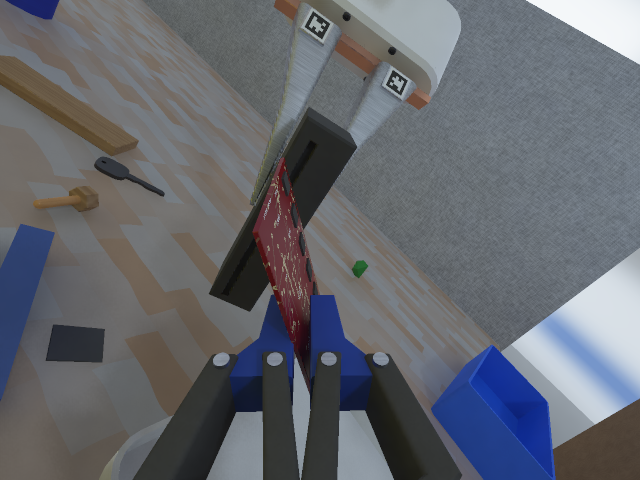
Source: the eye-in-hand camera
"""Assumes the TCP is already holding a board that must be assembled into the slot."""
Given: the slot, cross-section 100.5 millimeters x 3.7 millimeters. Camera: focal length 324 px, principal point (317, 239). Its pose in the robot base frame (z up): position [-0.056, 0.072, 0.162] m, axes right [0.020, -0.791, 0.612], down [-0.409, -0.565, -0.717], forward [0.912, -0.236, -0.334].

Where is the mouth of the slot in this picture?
(263, 228)
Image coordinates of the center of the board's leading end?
(307, 254)
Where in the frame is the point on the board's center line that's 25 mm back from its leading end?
(305, 286)
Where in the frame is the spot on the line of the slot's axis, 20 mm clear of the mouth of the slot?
(257, 247)
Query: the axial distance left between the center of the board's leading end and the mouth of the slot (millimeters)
13
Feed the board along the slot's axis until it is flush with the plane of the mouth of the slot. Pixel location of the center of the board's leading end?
(308, 241)
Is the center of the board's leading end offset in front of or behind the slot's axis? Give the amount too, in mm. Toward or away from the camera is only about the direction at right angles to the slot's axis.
4 mm behind
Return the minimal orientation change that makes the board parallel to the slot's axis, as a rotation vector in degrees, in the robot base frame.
[0, 3, 0]
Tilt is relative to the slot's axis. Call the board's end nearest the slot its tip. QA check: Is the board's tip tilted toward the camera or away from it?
The tip is tilted 3° toward the camera.
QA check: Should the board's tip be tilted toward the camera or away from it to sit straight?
The tip should be tilted 3° away from the camera.
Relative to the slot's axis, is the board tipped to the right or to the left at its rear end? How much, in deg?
1° left
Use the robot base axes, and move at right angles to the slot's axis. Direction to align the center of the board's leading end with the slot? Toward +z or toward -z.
-z
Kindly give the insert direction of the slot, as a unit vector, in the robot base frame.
[1.00, 0.07, 0.04]
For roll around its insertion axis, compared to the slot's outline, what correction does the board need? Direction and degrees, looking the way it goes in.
Clockwise 43°
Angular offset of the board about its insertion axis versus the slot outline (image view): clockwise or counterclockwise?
counterclockwise
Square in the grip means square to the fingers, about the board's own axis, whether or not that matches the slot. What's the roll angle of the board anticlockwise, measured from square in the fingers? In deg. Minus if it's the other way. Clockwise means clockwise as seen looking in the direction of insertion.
13
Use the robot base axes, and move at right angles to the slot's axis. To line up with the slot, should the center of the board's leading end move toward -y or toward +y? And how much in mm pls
23 mm +y
